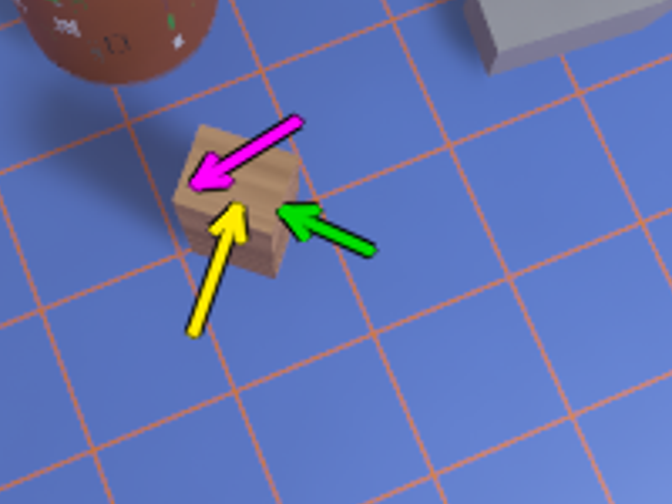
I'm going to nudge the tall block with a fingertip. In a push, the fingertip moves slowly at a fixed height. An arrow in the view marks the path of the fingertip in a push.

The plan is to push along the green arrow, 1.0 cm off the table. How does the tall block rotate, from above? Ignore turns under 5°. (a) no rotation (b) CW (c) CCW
c
